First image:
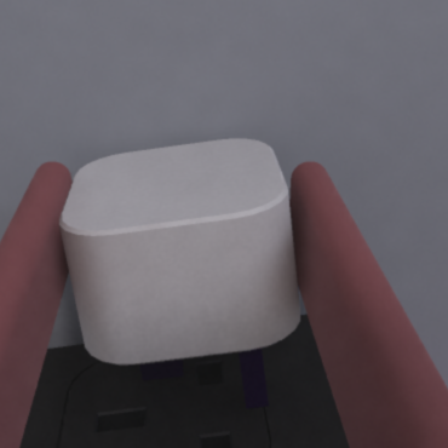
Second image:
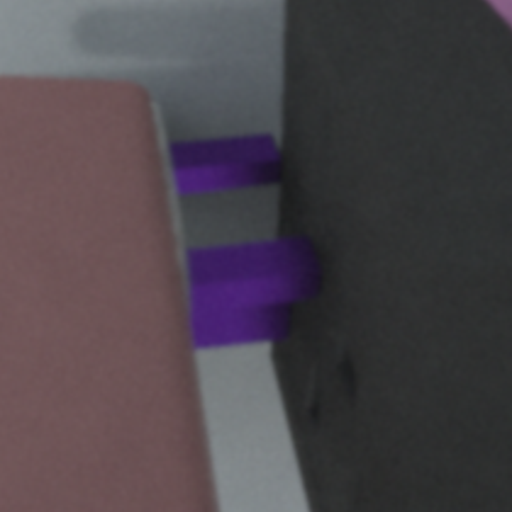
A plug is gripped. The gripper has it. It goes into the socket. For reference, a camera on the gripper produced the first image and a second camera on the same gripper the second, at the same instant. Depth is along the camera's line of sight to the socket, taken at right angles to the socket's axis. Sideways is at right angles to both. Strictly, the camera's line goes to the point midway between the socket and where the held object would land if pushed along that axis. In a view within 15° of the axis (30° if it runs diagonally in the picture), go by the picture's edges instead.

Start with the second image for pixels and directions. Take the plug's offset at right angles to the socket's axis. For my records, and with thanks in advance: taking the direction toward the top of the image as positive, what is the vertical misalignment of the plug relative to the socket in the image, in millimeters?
+12.6 mm
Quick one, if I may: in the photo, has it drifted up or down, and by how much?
Up, 12.6 mm
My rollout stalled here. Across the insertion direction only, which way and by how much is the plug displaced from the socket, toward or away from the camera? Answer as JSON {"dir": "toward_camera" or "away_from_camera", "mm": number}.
{"dir": "away_from_camera", "mm": 1.1}
